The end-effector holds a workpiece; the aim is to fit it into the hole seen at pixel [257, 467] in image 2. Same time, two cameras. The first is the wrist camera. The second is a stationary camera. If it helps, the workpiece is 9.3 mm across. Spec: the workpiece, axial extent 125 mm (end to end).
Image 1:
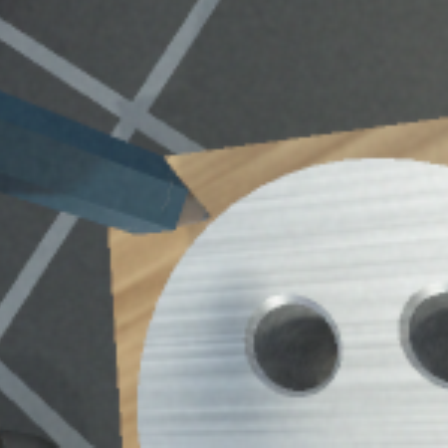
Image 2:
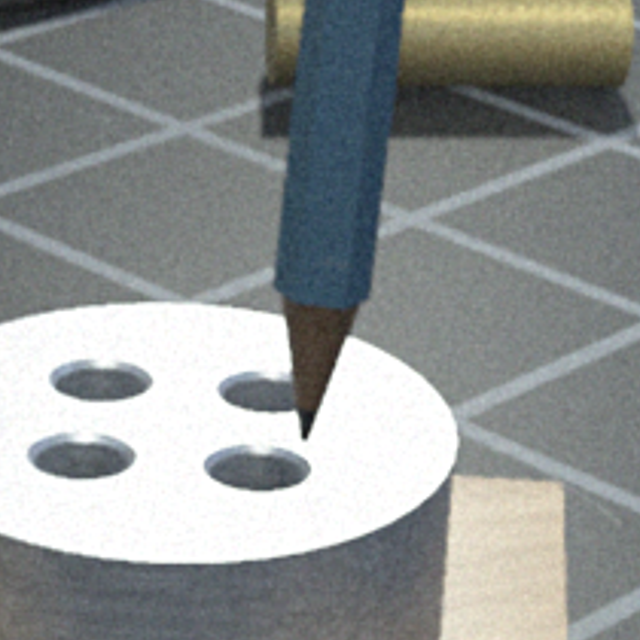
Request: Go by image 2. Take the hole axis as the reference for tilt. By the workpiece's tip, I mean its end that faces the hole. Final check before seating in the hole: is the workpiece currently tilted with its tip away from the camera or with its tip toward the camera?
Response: It is tilted with its tip 8.1° toward the camera.

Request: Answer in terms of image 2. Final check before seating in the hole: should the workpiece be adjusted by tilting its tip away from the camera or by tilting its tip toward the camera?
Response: It should be adjusted by tilting its tip 8.1° away from the camera.

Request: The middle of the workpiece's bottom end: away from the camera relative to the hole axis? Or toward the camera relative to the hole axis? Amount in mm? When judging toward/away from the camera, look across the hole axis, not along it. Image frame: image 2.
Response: 13 mm toward

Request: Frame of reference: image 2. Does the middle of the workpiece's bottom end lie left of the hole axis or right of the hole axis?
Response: right

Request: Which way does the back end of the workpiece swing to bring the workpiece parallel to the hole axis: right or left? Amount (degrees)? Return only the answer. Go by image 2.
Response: 3.5° left

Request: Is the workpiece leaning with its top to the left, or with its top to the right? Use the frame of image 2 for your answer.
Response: Top to the right

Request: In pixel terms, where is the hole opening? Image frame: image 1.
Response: [292, 344]

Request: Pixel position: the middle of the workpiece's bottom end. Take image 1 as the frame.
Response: [206, 215]

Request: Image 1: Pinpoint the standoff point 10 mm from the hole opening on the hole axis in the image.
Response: [260, 322]

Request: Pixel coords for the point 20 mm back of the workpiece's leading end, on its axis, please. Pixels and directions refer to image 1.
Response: [128, 188]

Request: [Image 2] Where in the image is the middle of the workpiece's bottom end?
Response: [304, 441]

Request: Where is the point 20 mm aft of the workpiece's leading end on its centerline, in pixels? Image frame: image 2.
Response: [327, 240]

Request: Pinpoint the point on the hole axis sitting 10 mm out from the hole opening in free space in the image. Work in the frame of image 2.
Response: [261, 377]

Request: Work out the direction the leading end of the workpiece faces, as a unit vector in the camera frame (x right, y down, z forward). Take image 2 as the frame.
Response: [-0.12, 0.92, 0.36]

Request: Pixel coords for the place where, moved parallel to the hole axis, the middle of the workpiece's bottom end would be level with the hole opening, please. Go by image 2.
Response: [300, 529]

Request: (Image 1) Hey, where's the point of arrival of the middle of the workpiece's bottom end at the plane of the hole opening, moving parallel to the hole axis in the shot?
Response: [237, 239]
